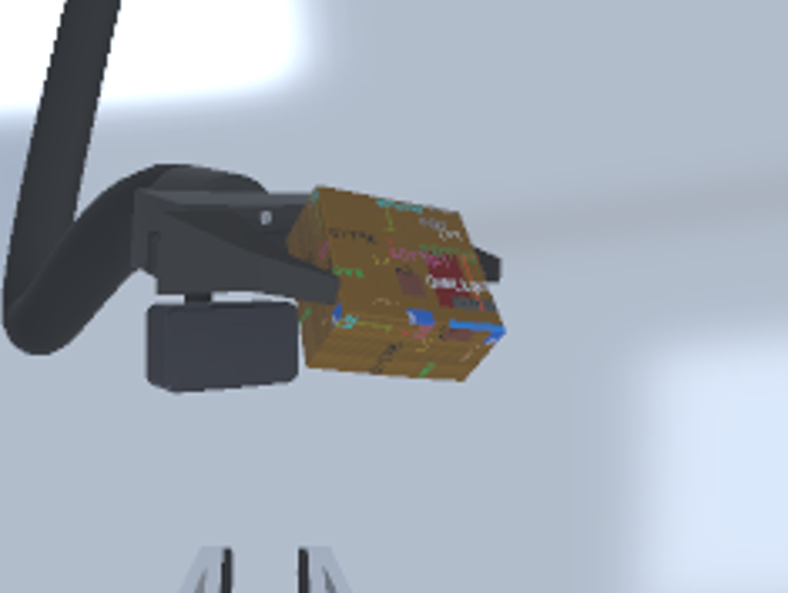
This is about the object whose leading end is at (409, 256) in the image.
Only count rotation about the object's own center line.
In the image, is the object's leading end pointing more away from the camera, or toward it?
toward

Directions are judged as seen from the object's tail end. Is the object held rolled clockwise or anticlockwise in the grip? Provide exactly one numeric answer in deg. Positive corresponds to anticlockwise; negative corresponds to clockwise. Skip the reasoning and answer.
17
